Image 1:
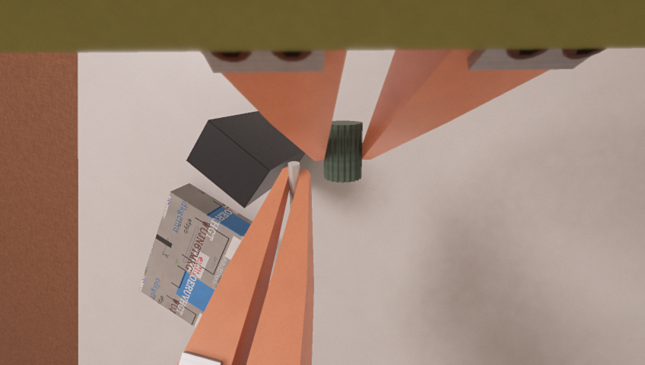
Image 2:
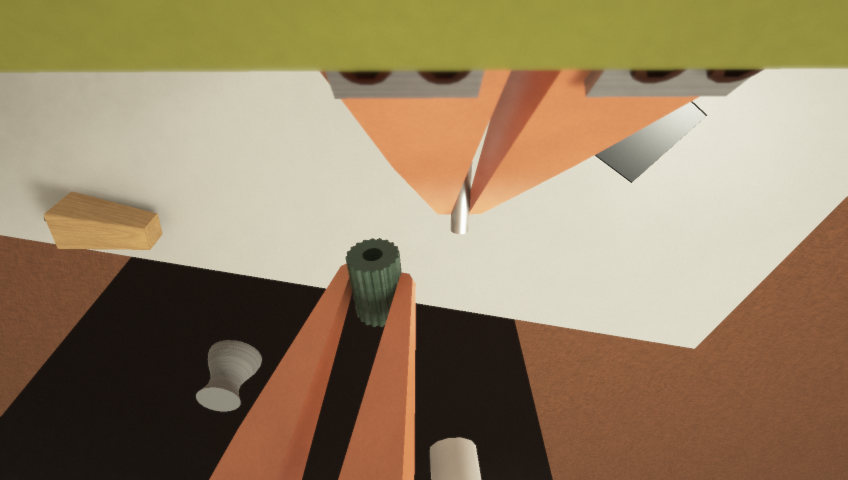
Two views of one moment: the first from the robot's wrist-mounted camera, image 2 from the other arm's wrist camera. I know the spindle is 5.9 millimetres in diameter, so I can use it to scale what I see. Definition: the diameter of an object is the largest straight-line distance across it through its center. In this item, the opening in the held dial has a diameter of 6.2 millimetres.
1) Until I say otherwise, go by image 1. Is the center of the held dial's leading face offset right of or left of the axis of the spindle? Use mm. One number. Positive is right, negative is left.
22.4

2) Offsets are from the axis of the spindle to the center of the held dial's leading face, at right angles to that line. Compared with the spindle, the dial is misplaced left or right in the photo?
Right

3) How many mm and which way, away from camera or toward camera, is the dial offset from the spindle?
20.0 mm toward the camera.

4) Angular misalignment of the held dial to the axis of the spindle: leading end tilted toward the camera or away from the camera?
Toward

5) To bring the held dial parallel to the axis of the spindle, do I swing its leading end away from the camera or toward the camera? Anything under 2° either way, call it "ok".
Away

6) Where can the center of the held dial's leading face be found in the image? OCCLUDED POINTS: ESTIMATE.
(342, 177)

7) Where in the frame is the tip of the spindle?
(293, 163)

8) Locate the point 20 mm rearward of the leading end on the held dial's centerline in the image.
(342, 130)

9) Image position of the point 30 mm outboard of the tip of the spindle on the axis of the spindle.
(290, 101)

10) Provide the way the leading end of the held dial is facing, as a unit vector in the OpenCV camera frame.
[0.02, 0.96, 0.30]

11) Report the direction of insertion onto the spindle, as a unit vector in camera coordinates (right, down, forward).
[0.01, 0.91, 0.42]

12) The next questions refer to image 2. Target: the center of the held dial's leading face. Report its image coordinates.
(372, 254)

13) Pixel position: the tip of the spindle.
(459, 229)

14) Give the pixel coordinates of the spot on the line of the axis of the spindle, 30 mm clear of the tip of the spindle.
(456, 302)

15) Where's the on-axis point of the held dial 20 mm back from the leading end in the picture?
(379, 301)

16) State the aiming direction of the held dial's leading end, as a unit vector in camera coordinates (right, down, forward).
[-0.05, -0.79, -0.61]

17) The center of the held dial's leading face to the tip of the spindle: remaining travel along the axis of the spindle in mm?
1.3 mm

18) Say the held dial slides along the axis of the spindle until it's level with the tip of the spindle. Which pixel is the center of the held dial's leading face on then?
(372, 250)

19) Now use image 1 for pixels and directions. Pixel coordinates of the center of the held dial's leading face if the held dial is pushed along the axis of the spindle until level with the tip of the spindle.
(342, 179)
